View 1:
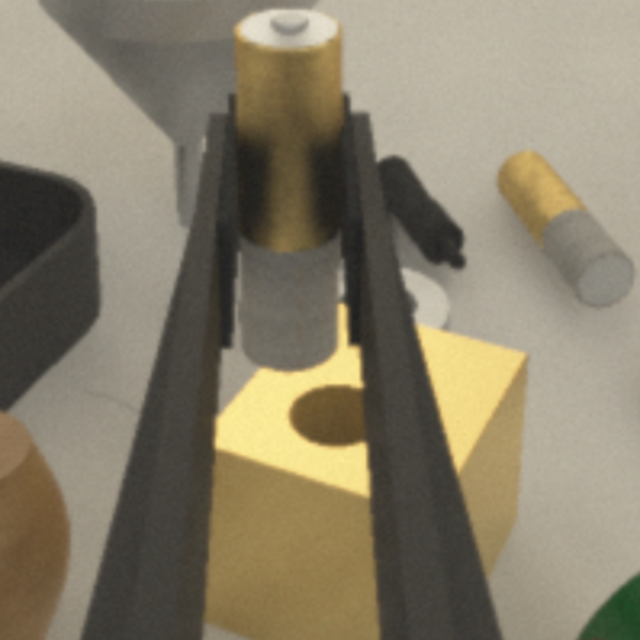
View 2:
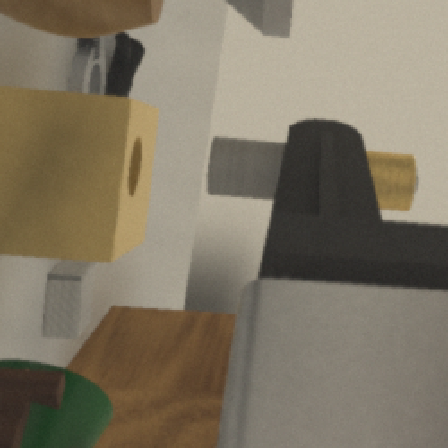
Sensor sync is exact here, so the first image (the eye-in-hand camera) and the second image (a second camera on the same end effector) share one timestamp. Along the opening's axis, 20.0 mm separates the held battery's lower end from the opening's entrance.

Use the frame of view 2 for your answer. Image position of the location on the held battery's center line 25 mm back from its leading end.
(312, 174)

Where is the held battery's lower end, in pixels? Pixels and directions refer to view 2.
(210, 165)

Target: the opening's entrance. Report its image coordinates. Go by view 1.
(337, 414)

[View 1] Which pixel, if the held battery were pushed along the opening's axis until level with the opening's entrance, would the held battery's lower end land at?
(290, 455)

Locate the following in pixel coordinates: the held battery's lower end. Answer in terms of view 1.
(290, 344)

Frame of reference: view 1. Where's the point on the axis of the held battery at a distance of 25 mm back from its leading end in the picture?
(289, 193)

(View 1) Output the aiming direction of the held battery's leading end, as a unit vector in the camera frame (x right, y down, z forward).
[-0.02, 0.92, 0.38]

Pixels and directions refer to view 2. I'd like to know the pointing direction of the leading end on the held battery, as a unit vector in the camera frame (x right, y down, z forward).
[-0.99, -0.10, -0.10]

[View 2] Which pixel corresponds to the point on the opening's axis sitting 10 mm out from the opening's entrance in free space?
(174, 170)

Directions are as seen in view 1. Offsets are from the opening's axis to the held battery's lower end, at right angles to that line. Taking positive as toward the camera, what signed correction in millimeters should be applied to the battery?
-9 mm

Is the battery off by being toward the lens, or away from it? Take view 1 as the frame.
Toward the lens, 9 mm.

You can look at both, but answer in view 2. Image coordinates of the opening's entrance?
(135, 166)

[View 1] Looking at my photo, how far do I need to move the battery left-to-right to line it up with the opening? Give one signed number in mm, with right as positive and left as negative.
+7 mm

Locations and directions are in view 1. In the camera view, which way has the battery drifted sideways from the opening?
To the left

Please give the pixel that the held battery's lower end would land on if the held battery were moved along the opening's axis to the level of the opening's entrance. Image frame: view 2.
(127, 158)
